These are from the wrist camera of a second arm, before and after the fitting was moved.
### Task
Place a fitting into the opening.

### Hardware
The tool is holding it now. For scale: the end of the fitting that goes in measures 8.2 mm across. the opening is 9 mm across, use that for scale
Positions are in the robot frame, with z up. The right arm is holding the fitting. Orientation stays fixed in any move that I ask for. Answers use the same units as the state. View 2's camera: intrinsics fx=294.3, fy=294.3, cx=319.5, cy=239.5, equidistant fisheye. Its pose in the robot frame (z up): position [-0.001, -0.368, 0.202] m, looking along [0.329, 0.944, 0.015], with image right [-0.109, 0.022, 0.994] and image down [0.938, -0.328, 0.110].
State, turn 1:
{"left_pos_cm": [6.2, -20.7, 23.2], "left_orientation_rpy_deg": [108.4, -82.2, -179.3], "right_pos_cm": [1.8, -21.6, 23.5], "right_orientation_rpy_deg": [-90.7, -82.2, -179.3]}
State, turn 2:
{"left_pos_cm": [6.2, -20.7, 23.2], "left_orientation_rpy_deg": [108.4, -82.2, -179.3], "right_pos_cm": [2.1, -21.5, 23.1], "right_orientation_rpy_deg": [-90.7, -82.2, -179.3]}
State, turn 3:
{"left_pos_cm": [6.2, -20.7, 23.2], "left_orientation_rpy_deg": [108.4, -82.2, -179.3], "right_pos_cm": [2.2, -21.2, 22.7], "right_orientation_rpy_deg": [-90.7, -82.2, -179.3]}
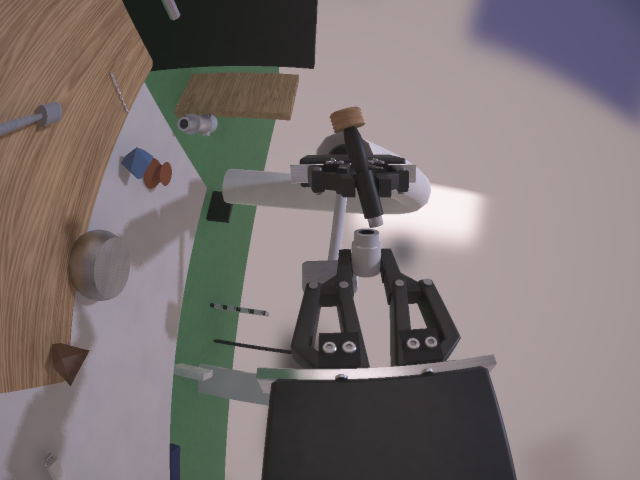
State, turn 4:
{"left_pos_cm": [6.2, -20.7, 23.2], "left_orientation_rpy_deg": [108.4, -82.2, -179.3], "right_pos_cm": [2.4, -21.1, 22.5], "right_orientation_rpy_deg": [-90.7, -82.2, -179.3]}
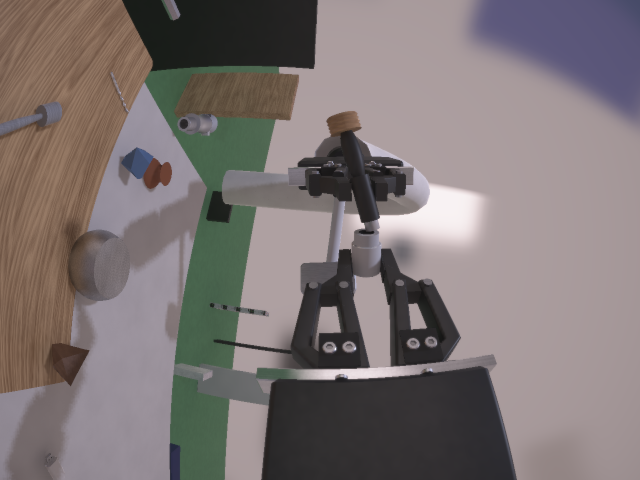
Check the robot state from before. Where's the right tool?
[2.4, -21.1, 22.5]
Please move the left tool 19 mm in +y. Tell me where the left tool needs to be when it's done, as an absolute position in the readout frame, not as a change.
[6.2, -18.8, 23.2]
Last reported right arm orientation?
[-90.7, -82.2, -179.3]
